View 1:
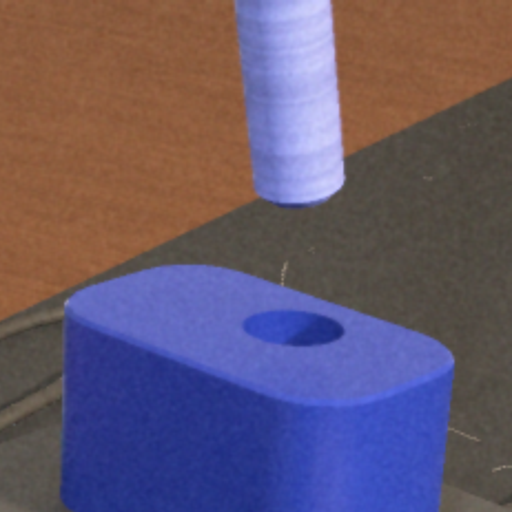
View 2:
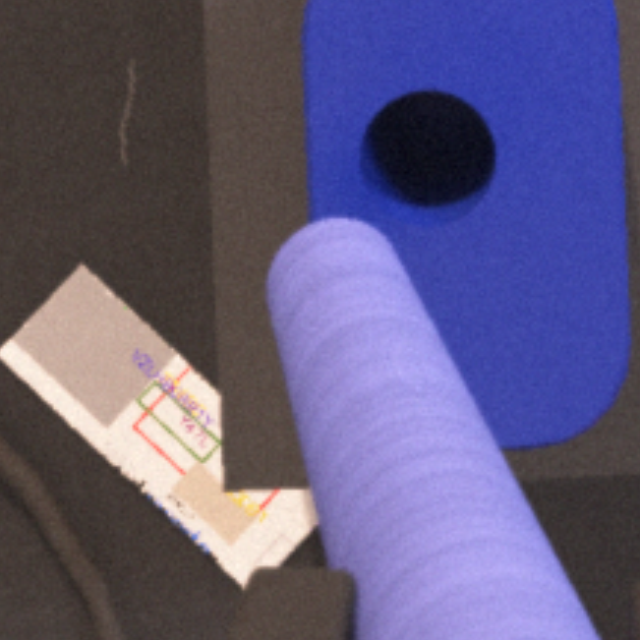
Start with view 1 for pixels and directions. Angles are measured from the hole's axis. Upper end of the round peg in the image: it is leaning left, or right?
left
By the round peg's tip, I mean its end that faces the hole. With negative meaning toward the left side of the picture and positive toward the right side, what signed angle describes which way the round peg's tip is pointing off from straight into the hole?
+8.3°
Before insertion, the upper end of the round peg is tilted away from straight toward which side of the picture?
Left
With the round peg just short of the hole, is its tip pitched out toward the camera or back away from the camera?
Back away from the camera
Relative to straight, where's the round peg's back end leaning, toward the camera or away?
It's leaning toward the camera.
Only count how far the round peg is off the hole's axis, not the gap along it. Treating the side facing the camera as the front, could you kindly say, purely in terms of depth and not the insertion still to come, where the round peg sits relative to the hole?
Behind it
